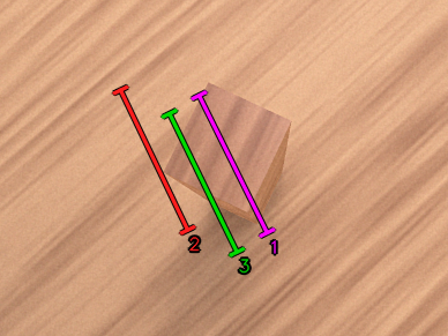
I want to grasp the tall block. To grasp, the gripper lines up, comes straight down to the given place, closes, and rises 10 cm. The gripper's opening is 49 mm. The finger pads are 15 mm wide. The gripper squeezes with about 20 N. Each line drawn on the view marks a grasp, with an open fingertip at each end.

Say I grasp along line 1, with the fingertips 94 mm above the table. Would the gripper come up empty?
No
